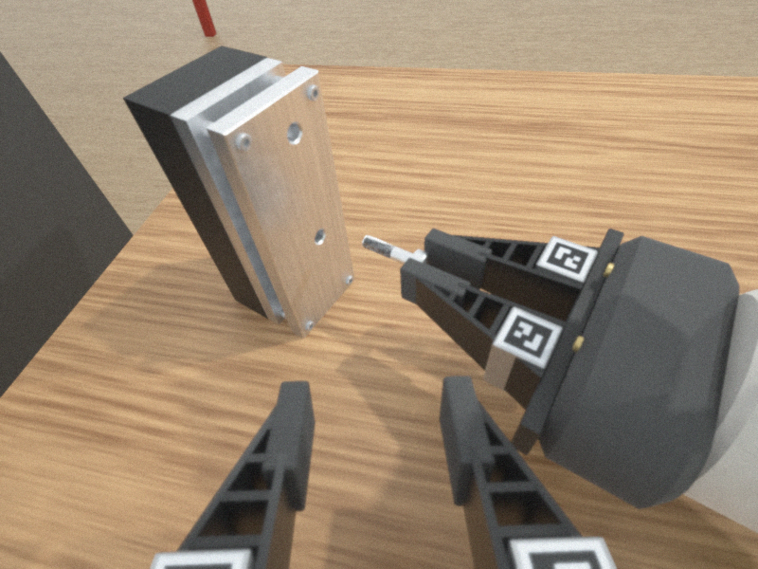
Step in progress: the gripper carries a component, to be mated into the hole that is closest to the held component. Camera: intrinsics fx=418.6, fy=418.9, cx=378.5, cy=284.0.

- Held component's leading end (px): (365, 241)
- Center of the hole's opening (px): (320, 236)
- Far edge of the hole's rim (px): (323, 238)
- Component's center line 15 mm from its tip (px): (394, 253)
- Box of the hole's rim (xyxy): [315, 229, 324, 243]
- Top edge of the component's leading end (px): (368, 234)
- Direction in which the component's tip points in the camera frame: [-0.83, -0.39, 0.39]
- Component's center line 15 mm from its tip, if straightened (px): (394, 253)
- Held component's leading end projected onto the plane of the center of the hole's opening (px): (326, 224)
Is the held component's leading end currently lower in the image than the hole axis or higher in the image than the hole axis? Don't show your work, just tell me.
Higher
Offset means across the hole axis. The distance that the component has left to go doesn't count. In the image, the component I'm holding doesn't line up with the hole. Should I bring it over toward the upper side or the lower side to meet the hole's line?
lower
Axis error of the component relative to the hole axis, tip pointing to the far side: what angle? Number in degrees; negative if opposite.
0
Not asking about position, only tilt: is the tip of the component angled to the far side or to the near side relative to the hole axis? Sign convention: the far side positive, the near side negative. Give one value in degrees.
0
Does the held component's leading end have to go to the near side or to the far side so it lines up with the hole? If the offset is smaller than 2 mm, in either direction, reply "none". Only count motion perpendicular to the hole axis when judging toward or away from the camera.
none
